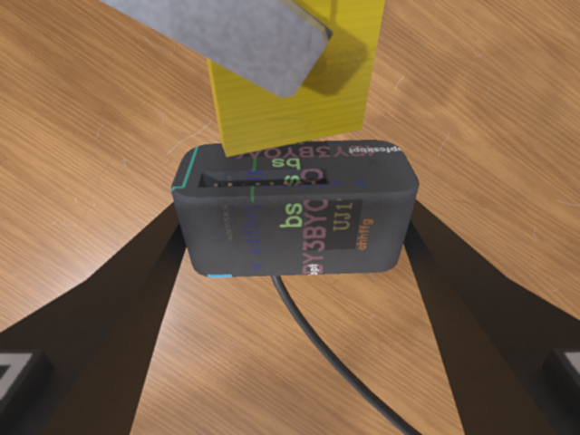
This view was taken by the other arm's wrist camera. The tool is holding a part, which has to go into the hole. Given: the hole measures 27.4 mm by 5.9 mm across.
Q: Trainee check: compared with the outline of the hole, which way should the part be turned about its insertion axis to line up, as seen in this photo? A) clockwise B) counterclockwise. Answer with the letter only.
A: A
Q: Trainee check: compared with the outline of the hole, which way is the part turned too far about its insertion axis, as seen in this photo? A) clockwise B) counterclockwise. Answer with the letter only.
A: B
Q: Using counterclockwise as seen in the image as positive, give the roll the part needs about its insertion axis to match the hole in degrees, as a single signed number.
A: -17
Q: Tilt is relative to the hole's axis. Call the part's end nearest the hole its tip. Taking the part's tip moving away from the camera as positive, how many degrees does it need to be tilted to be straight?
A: -8°
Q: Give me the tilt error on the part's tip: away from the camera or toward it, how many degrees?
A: Away from the camera, 8°
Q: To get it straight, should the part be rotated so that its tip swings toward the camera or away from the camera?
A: Toward the camera
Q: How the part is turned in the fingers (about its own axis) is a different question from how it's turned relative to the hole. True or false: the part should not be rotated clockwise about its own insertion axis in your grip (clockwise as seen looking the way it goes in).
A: False
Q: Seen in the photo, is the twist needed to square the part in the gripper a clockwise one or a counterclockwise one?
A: It's a clockwise twist.
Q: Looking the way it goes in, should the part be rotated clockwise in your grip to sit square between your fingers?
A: Yes
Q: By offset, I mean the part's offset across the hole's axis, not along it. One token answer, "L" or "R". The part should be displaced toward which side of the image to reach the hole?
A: L
